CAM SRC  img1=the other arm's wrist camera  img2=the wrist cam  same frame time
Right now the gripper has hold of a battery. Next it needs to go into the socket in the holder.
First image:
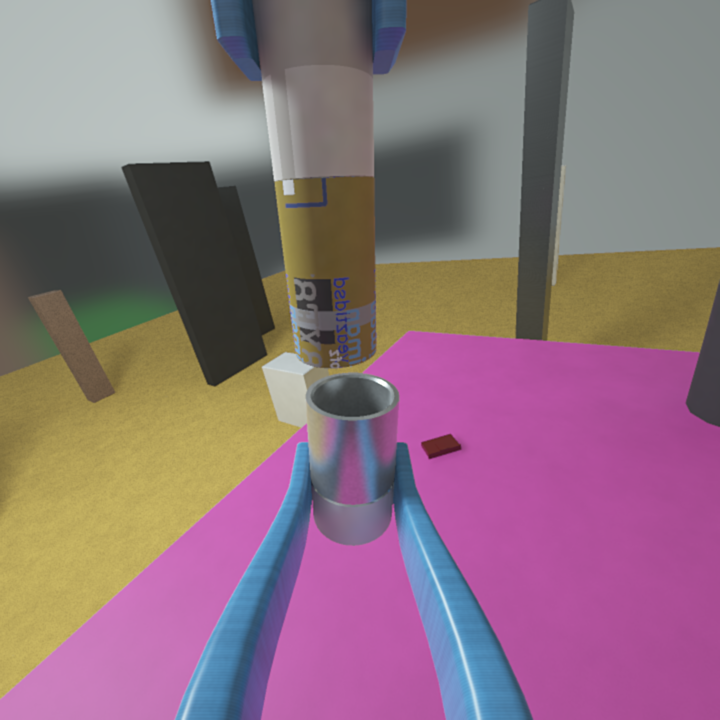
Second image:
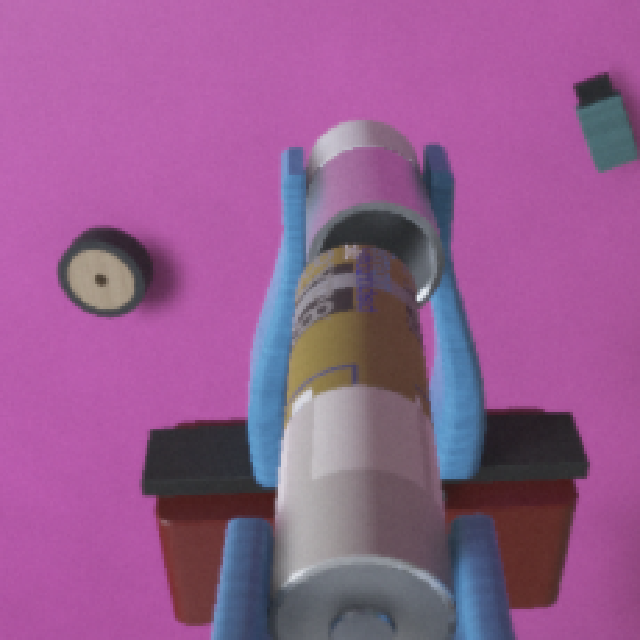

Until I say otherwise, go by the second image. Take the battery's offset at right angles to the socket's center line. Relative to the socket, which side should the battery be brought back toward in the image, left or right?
Right
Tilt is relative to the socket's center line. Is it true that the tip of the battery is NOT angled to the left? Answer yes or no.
yes
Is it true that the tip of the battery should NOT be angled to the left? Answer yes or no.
no
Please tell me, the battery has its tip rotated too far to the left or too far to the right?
Too far to the right.
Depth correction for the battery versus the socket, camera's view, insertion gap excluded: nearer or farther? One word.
farther
